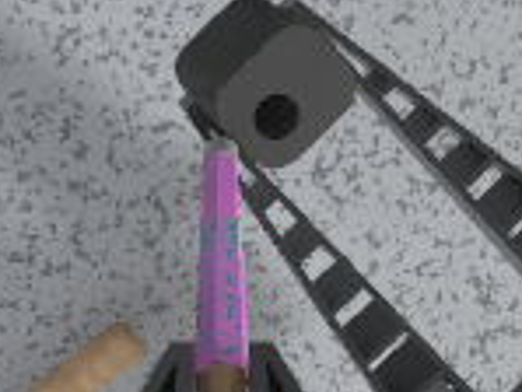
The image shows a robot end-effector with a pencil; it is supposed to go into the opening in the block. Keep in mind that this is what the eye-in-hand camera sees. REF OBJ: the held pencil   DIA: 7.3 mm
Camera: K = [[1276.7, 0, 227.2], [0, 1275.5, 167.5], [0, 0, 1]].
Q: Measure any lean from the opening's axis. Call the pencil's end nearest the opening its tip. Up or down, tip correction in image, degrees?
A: Up 2°

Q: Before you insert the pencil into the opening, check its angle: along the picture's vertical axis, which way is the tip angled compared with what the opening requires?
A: Down

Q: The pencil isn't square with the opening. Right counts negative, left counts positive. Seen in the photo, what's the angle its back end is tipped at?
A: 15°

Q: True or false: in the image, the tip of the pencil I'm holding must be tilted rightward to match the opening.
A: False

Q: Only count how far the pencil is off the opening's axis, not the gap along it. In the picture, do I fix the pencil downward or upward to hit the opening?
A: Fix it upward in the picture.

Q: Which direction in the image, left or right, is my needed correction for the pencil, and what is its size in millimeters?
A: Right, 12.7 mm

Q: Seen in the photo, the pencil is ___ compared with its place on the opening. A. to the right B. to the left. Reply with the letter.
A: B

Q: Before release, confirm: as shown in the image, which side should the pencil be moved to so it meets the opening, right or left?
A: Right
